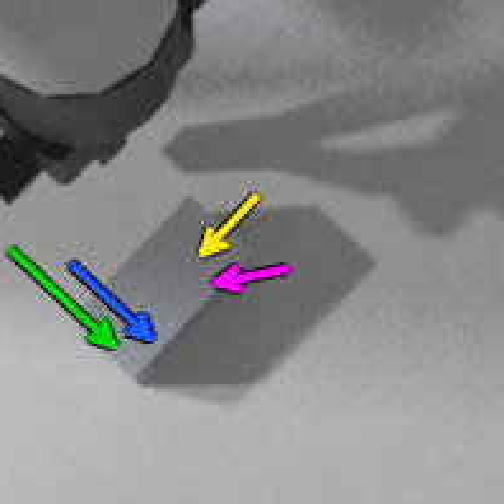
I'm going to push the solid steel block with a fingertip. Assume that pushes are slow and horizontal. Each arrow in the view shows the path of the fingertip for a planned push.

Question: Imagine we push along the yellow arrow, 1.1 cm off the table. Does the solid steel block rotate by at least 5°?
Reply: No
